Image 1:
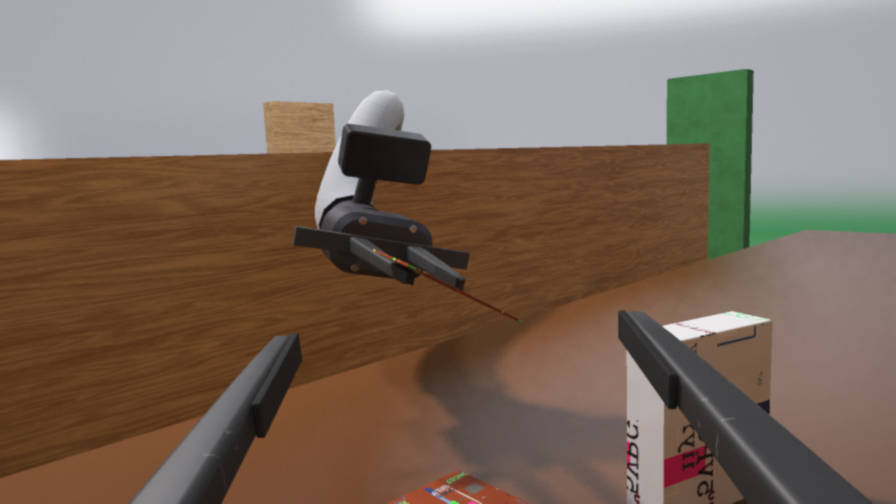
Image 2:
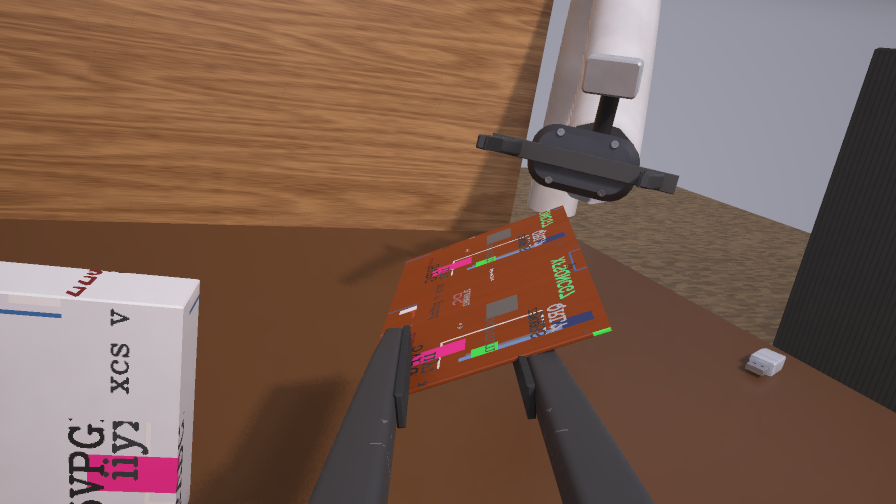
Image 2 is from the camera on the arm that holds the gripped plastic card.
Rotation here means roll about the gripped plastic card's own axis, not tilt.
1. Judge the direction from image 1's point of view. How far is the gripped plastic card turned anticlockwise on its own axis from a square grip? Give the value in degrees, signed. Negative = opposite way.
-17.8

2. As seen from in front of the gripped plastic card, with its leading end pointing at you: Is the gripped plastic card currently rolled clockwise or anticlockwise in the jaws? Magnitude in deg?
Clockwise, 17.8°

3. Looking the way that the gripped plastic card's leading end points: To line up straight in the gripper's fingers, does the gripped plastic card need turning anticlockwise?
No
